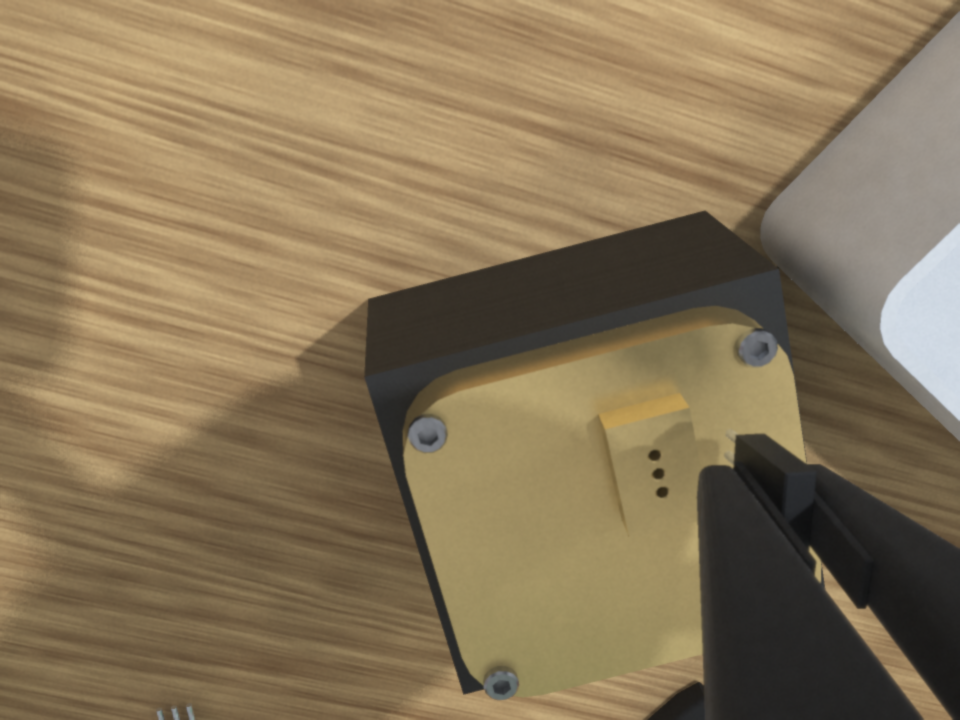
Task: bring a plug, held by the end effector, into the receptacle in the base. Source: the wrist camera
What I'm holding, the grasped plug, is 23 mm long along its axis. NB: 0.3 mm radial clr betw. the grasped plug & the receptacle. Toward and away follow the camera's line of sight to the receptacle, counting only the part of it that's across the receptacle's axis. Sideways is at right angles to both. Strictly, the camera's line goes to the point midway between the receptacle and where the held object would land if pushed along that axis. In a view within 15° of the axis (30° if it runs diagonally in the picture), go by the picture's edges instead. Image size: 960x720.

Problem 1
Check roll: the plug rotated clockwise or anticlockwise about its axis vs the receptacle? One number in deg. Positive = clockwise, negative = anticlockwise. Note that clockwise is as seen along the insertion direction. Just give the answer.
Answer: 15
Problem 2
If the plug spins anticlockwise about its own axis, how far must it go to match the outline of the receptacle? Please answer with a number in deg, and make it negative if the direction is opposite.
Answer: 15
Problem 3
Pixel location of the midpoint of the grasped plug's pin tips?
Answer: (728, 454)
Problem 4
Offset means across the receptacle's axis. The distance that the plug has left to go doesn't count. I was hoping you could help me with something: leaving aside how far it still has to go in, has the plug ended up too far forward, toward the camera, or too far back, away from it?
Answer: forward
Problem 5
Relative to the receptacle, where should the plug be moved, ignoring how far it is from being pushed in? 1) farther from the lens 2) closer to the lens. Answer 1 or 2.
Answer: 1
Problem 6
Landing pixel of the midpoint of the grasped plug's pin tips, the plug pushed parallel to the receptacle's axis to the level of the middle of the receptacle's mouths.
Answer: (714, 434)
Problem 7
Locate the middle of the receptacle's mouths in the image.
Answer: (658, 474)
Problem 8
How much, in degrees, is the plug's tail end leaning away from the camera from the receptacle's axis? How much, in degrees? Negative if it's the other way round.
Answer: -3
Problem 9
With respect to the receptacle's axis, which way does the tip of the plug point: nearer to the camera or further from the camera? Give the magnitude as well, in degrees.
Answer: 3° further
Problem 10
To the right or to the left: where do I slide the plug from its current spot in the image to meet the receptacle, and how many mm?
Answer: To the left, 10.9 mm
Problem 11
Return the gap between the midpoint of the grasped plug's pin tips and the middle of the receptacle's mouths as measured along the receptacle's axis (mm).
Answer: 7.4
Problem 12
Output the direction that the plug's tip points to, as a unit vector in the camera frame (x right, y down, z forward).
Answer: [-0.17, -0.25, 0.95]
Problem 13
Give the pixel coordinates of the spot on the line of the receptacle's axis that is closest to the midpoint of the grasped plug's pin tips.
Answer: (670, 496)
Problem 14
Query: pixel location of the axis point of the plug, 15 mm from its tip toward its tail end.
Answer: (770, 490)
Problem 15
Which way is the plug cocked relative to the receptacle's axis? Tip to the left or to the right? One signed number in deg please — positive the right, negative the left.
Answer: -8
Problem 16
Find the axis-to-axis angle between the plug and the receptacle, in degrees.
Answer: 8
